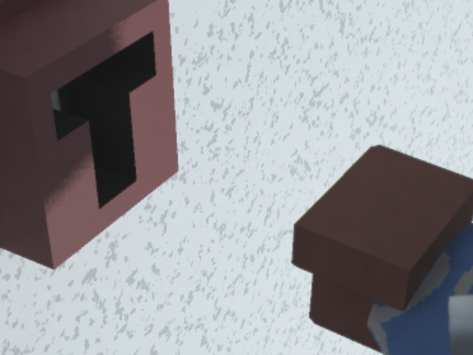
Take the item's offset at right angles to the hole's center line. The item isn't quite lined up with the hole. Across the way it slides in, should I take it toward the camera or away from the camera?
toward

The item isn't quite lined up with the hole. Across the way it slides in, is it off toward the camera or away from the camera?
away

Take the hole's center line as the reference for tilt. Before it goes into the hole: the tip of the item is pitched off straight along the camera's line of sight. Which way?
Toward the lens

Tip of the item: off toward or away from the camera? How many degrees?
Toward, 1.9°

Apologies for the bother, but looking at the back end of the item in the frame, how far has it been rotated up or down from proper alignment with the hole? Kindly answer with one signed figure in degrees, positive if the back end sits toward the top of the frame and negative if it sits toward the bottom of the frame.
-2.5°

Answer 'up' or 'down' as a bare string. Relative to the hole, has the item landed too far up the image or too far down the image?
down
